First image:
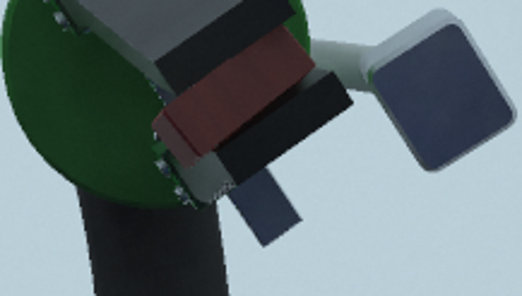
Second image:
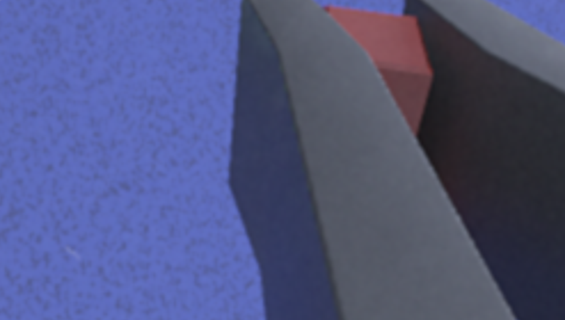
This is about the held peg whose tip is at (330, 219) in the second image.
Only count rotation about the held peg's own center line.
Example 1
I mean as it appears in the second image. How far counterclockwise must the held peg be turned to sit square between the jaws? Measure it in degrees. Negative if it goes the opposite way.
14
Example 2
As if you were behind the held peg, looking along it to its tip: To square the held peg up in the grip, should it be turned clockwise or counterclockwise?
Counterclockwise
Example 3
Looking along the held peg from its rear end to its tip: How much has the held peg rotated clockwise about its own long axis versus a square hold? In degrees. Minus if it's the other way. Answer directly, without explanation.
14
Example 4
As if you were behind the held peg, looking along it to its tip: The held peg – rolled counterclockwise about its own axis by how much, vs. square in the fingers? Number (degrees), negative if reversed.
-14
